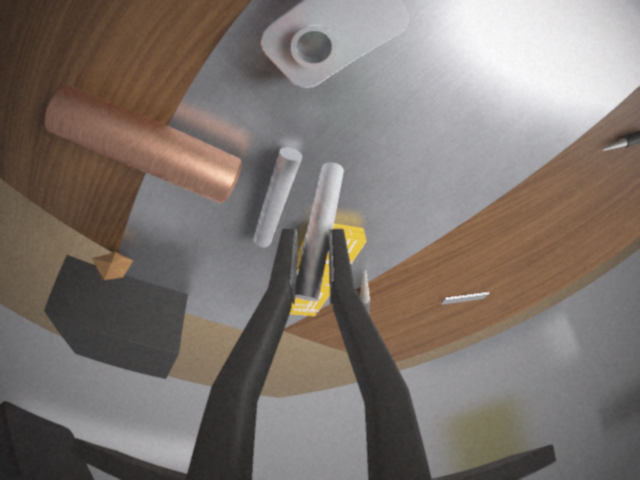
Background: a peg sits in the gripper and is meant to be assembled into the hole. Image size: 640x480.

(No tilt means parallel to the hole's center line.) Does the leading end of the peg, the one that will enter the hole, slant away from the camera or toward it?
toward
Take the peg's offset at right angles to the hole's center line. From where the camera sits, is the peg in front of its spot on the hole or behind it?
behind
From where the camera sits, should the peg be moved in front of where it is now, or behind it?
in front
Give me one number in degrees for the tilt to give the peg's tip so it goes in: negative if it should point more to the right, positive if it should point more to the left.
+20°
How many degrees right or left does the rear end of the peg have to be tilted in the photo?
20° right.
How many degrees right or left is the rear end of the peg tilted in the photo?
20° left.
